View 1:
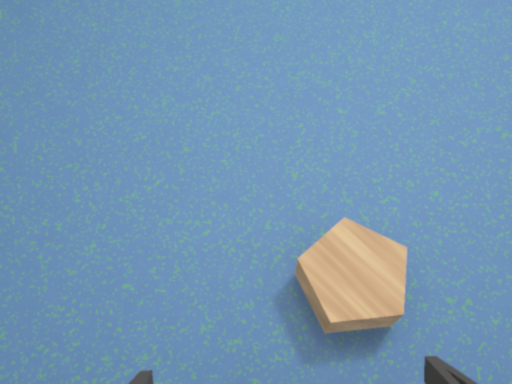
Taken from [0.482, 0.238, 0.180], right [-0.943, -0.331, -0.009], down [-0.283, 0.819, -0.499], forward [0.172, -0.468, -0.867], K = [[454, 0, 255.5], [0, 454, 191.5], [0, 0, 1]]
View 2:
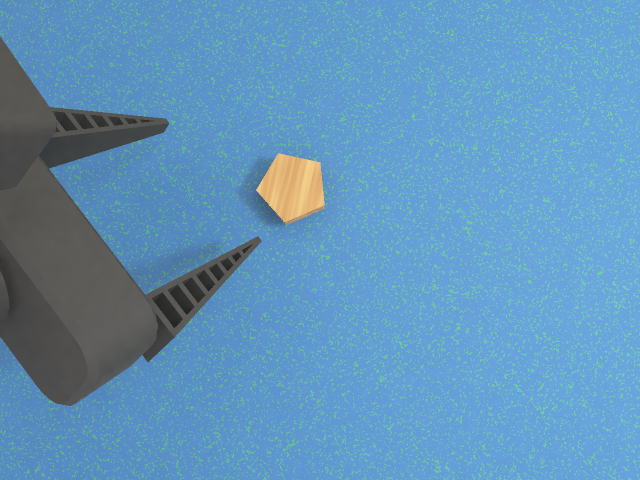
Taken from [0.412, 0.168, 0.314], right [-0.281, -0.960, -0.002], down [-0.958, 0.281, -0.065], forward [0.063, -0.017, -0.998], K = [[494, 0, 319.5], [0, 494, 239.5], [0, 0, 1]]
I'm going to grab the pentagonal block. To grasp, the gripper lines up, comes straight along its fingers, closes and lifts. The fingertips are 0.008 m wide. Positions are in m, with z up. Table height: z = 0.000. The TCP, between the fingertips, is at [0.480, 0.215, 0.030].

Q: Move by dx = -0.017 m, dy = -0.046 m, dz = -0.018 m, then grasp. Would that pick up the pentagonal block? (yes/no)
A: yes
